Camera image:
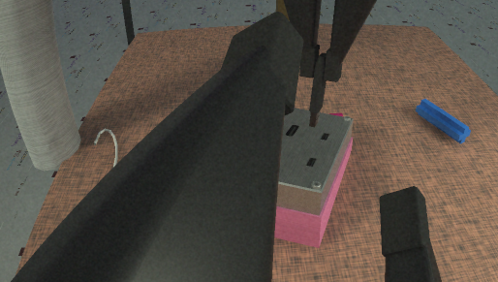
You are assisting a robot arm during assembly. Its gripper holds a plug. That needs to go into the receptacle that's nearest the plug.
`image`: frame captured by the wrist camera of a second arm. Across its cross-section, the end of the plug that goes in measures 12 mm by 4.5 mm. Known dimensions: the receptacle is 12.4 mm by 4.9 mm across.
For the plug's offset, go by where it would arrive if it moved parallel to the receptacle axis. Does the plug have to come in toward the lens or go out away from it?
out
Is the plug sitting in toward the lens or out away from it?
in
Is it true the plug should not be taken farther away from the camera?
No
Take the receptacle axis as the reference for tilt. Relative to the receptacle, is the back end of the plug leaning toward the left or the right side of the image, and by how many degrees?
Toward the right side, 2 degrees
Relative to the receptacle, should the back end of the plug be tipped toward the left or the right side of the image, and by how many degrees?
Toward the left side, 2 degrees
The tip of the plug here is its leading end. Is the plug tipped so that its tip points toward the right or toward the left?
Its tip points toward the left.
